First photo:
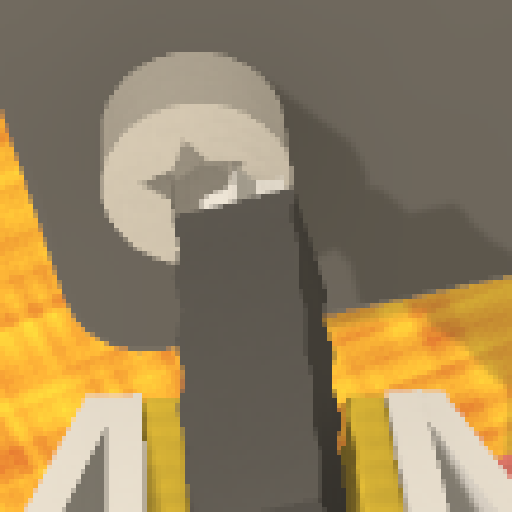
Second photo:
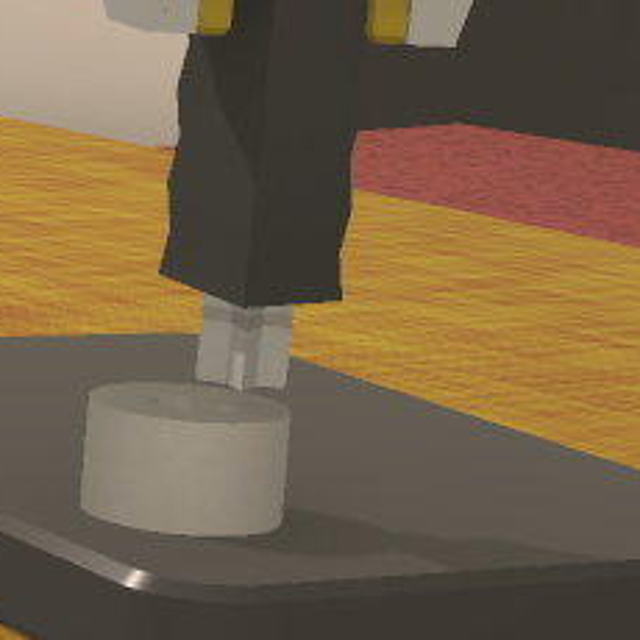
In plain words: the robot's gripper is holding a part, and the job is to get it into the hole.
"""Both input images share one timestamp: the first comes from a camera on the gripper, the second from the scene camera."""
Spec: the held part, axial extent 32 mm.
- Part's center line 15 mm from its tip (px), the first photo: (257, 350)
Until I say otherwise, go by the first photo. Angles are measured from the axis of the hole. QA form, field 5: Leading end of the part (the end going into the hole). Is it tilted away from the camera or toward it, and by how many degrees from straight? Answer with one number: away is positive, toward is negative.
-4°
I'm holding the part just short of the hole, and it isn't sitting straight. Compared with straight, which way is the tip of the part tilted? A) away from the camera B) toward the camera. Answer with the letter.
B
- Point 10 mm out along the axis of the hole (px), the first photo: (203, 273)
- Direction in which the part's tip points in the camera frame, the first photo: [0.00, -0.62, 0.78]
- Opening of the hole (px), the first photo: (196, 186)
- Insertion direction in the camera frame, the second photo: [-0.08, 0.99, 0.08]
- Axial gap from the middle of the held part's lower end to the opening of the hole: 1.5 mm
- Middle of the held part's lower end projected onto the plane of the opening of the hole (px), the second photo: (237, 403)
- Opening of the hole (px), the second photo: (189, 402)
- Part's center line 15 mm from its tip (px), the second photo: (264, 142)
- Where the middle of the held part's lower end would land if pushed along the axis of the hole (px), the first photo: (245, 186)
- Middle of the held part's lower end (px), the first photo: (246, 198)
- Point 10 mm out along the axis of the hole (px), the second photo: (203, 241)
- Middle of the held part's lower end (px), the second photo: (239, 380)
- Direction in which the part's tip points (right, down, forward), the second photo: [-0.09, 0.98, 0.15]
